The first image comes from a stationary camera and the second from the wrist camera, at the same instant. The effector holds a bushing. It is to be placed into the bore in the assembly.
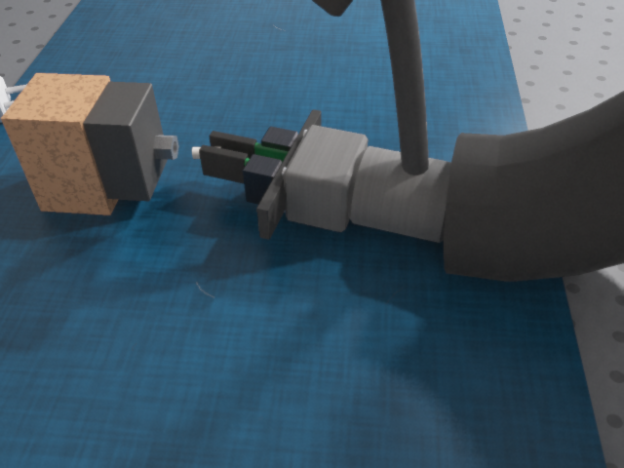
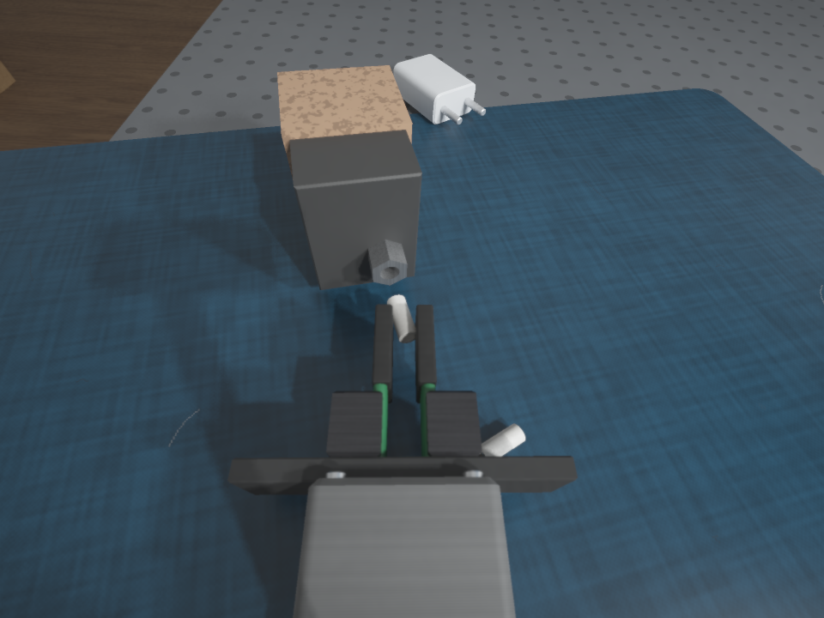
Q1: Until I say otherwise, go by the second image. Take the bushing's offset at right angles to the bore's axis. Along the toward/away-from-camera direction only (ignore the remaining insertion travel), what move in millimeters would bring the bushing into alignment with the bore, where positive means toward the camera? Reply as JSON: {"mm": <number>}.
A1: {"mm": 3.4}
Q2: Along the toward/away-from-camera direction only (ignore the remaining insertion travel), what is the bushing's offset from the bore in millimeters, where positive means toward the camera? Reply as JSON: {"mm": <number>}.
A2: {"mm": -3.4}
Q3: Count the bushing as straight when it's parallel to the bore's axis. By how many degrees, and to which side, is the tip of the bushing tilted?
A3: 4° to the left
